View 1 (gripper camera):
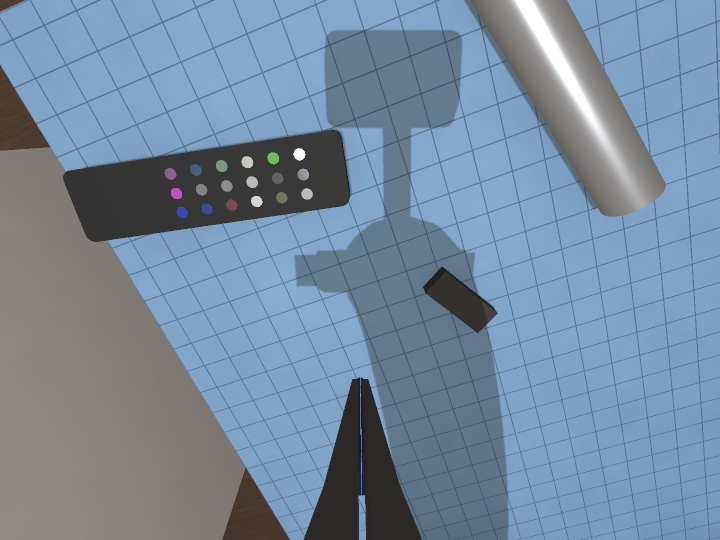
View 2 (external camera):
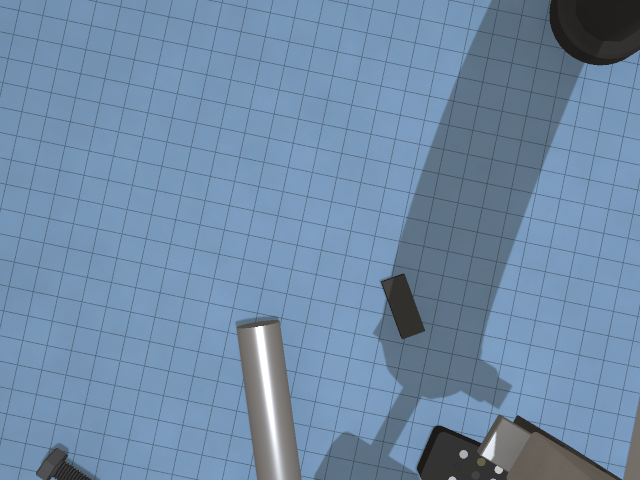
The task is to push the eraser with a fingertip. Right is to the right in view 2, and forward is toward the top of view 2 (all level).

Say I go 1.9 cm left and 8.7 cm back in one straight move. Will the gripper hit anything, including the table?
No
